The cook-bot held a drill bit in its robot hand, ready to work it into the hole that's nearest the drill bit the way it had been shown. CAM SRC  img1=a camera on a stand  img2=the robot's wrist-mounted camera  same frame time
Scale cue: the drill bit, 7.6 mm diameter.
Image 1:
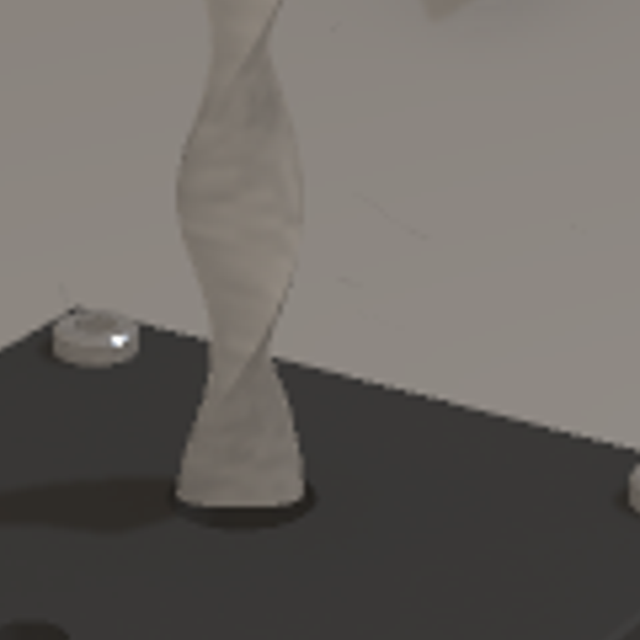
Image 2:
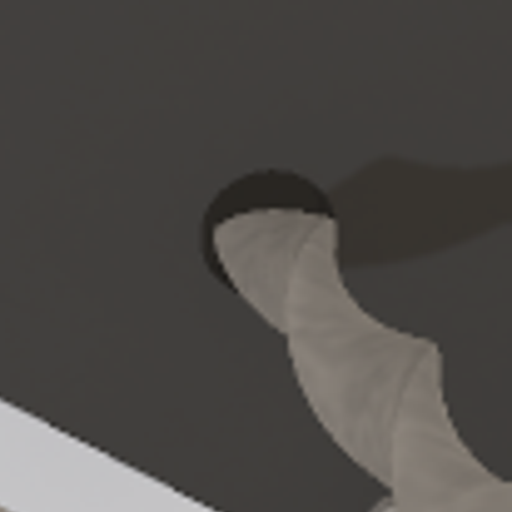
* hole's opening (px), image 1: (241, 497)
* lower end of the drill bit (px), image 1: (240, 495)
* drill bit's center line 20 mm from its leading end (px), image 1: (239, 184)
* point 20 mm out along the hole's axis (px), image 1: (241, 186)
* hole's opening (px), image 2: (268, 234)
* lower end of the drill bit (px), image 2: (270, 233)
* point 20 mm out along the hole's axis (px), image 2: (360, 363)
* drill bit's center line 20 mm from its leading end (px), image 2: (363, 362)
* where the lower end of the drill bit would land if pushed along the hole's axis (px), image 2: (269, 232)
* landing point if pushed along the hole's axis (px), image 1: (240, 497)

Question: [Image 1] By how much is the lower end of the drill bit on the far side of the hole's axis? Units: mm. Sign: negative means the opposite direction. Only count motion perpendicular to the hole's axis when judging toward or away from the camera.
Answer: -0.1

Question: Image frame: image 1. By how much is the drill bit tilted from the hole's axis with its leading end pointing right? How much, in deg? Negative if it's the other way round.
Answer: 0

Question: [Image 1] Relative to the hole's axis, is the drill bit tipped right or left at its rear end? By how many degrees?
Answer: 0°

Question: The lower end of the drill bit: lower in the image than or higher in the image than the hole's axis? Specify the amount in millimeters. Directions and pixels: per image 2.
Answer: 0.1 mm higher

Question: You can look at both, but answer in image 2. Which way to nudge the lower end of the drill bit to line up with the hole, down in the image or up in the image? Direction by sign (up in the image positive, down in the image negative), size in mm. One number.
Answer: -0.1
